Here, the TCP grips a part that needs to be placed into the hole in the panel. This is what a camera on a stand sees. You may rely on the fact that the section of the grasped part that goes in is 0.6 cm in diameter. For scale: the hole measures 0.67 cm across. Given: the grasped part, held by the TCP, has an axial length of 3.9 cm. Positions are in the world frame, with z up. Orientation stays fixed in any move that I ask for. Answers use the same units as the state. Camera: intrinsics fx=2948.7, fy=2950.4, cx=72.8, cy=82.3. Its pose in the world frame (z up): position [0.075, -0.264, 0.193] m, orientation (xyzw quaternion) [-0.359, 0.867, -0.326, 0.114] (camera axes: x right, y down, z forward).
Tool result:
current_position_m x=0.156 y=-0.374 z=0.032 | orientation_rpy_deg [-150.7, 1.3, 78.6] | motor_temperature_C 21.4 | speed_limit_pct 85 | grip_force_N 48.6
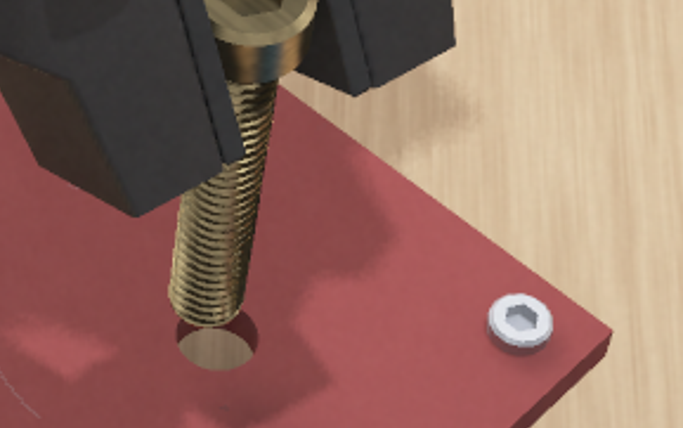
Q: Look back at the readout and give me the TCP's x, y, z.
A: x=0.156 y=-0.374 z=0.032
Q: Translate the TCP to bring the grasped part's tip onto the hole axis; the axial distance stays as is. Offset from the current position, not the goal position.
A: x=0.000 y=-0.002 z=0.000
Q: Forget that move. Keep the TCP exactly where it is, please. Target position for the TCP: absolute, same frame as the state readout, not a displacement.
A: x=0.156 y=-0.374 z=0.032
